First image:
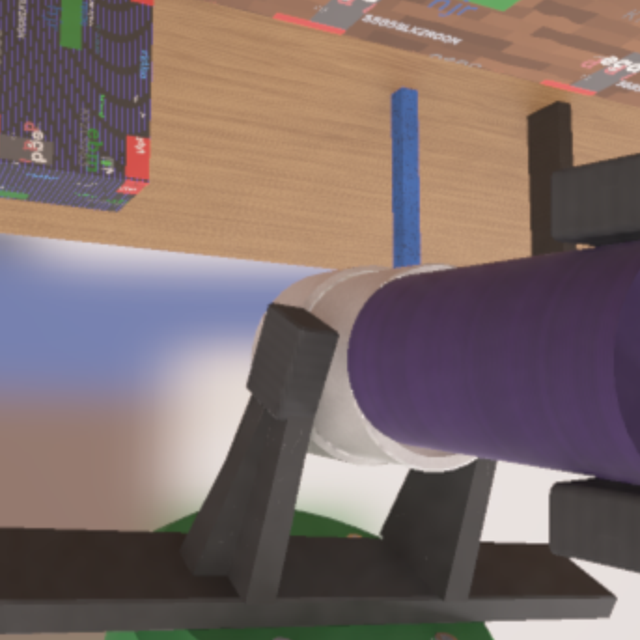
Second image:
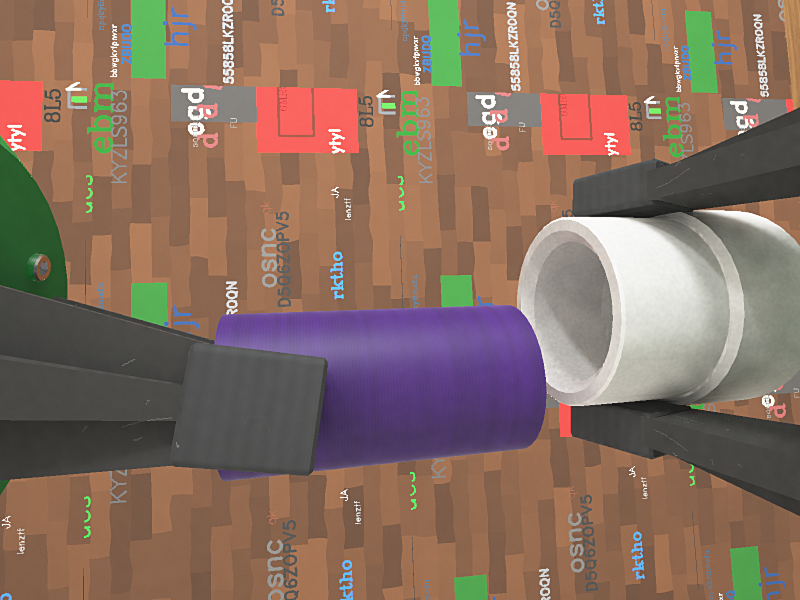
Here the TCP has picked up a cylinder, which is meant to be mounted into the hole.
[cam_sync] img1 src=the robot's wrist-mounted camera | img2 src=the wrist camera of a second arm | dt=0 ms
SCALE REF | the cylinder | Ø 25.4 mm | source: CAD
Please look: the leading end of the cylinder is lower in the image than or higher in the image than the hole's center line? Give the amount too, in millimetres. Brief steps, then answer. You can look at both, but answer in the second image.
Leading end at (509, 375), hole at (559, 311)
Gap along the axis ≈ 10.3 mm
Pushed straight in, it lands at (561, 371)
Its miss has a component of 60.2 px toward the bottom of the picture
Scale that way ≈ 5.46 px/mm
Offset = 60.2 / 5.46 = 11.0 mm
So: 11.0 mm lower

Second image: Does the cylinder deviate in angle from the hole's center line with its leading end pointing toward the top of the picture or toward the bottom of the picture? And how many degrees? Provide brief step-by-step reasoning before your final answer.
Leading end at (509, 375)
30 mm back along its center line: (341, 387)
If it were straight, that would be at (341, 387)
The difference has a component of 0.0 px toward the bottom of the picture
At about 6.14 px/mm, that's 0.0 / 6.14 = 0.0 mm
Its rear end leans asin(0.0 / 30) = 0° that way
So: 0 degrees

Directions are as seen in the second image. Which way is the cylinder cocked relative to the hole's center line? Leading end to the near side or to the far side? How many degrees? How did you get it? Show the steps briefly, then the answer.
If it were straight, the cylinder would be seen about 65° from end-on
It's seen about 65° from end-on
Its rear end leans 65 - 65 = 0°
So: 0 degrees
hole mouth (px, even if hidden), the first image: (440, 366)
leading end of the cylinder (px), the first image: (421, 359)
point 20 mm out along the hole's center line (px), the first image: (525, 368)
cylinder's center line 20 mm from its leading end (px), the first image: (513, 360)
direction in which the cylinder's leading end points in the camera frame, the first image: [-0.42, 0.01, 0.91]
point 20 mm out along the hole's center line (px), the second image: (455, 315)
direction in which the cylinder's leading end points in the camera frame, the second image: [0.98, -0.03, 0.22]
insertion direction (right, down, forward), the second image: [0.98, -0.03, 0.22]
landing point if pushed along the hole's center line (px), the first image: (383, 359)
